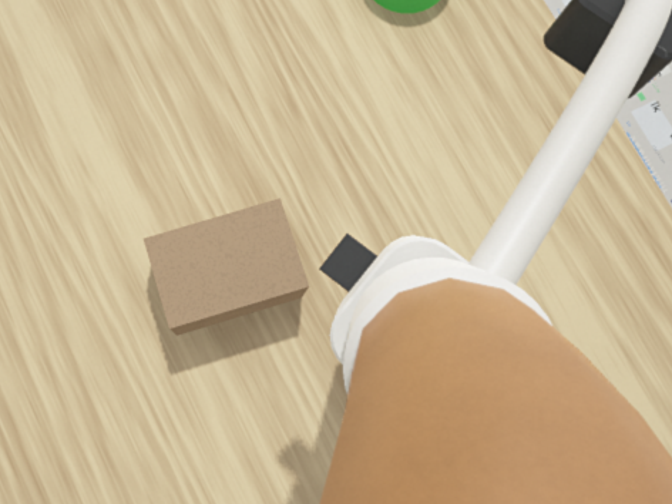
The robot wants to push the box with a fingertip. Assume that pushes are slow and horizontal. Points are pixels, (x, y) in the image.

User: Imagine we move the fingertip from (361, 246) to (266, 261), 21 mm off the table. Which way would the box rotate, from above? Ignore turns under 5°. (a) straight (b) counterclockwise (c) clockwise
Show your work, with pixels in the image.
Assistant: In the image, it goes mostly left.
The center of mass is at (226, 269).
The push's line passes through the center of mass.
Pushing left, through the center of mass, slides it with almost no turn.
Answer: a
